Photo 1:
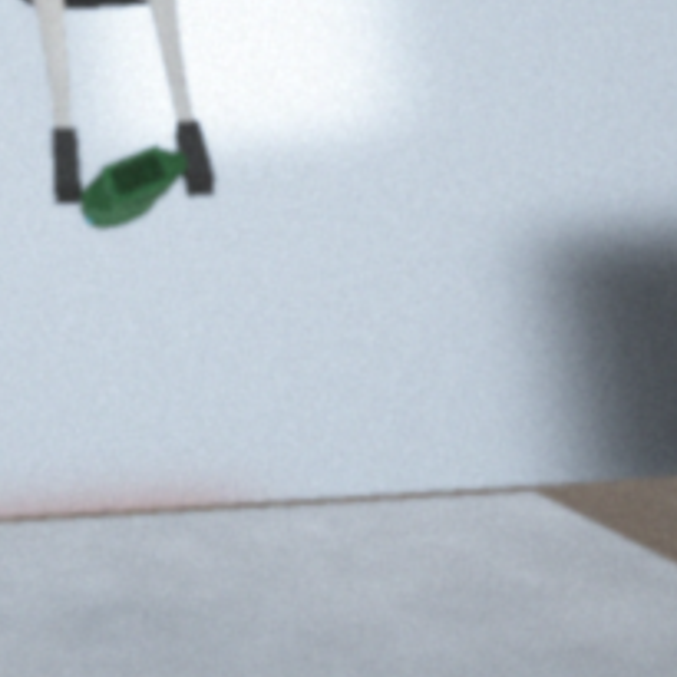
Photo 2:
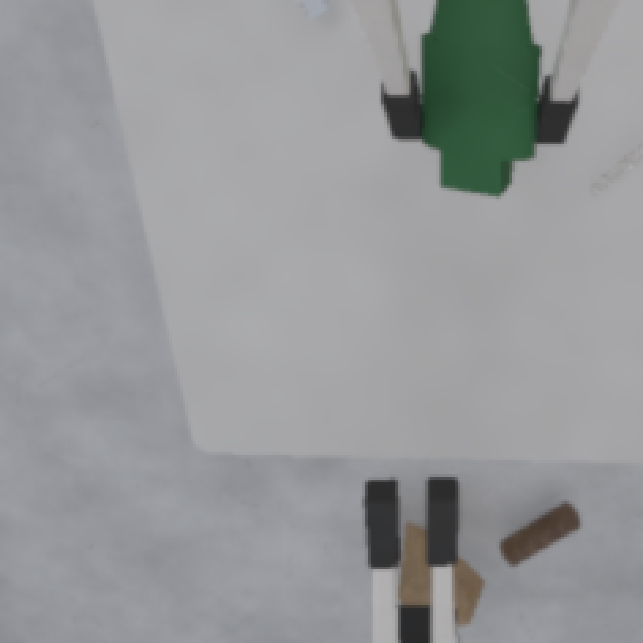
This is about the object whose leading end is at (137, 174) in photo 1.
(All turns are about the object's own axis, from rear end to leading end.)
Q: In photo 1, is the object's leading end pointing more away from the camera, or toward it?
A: toward

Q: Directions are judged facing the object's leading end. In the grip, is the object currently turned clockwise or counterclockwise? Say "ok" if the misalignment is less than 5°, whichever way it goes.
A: counterclockwise
